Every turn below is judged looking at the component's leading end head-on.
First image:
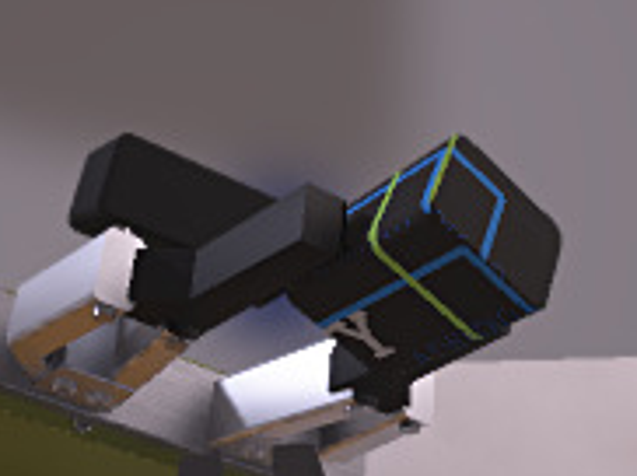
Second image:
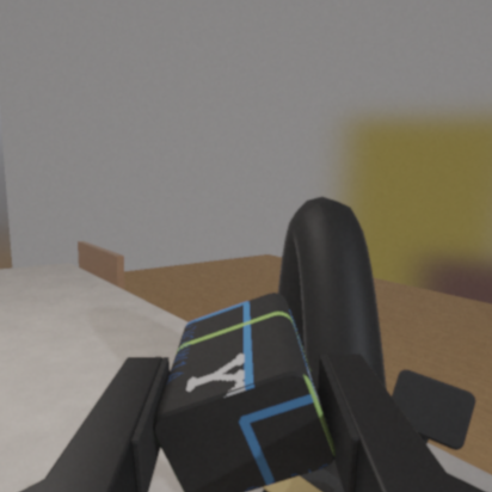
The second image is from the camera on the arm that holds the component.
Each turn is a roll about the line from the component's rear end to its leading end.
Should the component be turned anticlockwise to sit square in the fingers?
Yes

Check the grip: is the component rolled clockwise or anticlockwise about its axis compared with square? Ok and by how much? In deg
Clockwise, 20°
